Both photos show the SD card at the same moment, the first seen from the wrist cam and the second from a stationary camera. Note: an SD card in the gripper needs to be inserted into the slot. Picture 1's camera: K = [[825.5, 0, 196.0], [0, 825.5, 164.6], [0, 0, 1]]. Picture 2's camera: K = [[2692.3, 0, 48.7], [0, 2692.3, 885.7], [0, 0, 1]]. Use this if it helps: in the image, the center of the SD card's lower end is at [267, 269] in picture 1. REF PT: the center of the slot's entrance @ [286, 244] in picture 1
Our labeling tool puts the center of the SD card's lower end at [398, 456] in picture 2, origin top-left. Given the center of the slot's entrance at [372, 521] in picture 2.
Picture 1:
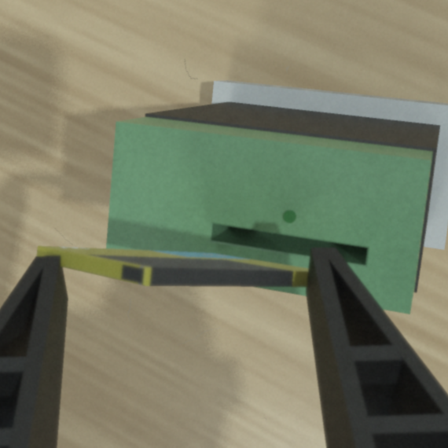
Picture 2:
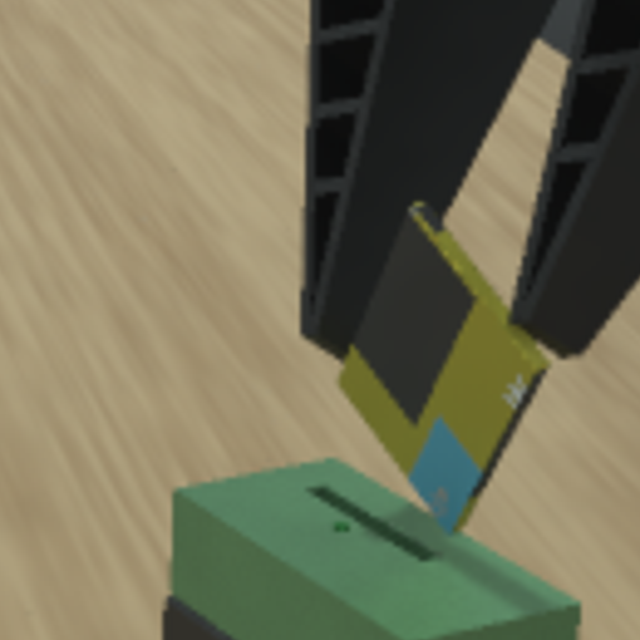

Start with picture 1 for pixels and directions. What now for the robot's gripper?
Swing the SD card's back end 32 deg right and 10 deg down in the image, pivoting on its leading end. Roll it 6 deg clockwise, as seen from its back end. Move the SD card 1.3 mm right and 2.1 mm up in the image. Then guide it straight in.
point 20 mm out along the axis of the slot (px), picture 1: [258, 274]
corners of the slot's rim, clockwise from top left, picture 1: [212, 223], [367, 247], [365, 265], [210, 240]
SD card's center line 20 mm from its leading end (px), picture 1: [161, 266]
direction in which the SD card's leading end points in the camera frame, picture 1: [0.75, 0.10, 0.65]
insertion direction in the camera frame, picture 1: [0.29, -0.11, 0.95]
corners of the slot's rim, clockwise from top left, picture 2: [306, 489], [325, 485], [442, 556], [422, 560]
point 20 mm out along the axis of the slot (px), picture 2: [384, 361]
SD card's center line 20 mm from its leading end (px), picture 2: [447, 352]
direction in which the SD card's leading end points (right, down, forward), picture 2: [-0.16, 0.44, 0.88]
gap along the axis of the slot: 8.3 mm
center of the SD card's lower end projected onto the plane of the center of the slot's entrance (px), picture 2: [393, 521]
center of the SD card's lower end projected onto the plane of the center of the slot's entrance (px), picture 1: [278, 256]
